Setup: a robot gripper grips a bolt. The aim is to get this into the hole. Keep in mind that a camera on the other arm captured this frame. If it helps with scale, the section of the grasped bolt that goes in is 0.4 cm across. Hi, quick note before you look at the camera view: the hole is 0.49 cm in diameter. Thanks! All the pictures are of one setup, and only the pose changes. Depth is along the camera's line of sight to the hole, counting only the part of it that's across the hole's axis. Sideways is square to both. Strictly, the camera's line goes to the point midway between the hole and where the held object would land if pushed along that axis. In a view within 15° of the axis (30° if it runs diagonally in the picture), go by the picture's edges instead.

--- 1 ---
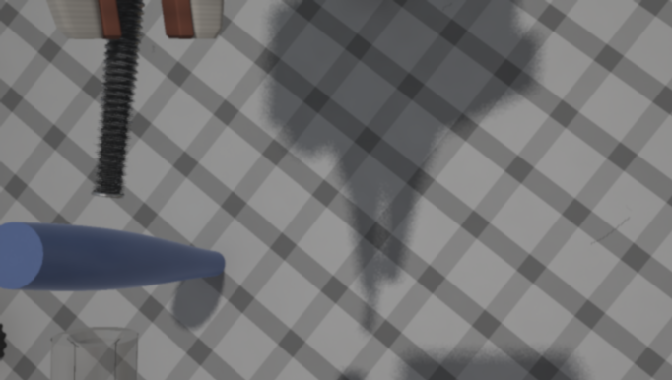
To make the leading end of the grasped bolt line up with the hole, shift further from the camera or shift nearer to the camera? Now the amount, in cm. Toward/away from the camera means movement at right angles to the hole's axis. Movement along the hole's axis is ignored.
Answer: 0.58 cm further

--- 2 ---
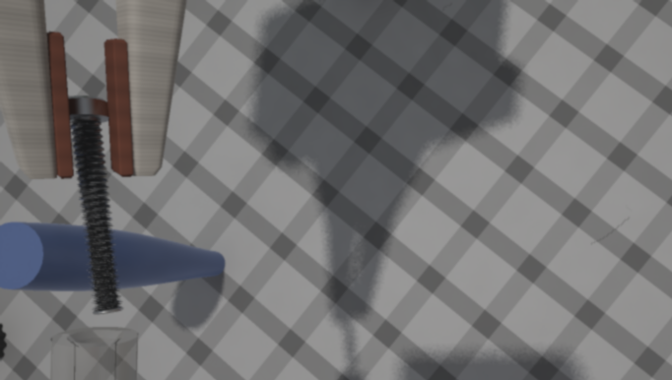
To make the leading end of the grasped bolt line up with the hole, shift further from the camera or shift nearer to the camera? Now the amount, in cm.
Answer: 0.29 cm nearer
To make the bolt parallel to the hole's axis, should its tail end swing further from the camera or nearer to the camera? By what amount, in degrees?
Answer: 9° nearer

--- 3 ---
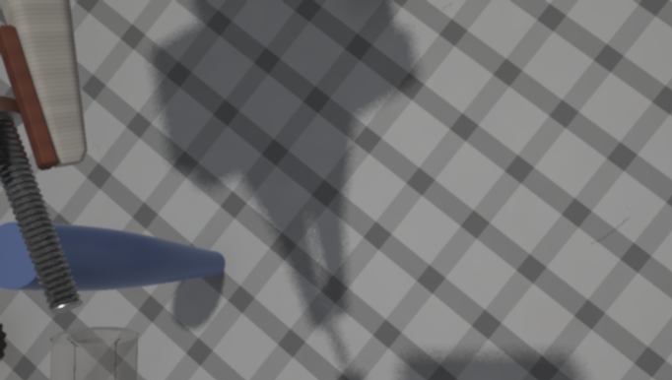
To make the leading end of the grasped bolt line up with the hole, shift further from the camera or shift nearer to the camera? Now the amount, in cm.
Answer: 0.03 cm further
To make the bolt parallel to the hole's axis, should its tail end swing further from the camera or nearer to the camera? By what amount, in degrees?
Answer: 23° nearer
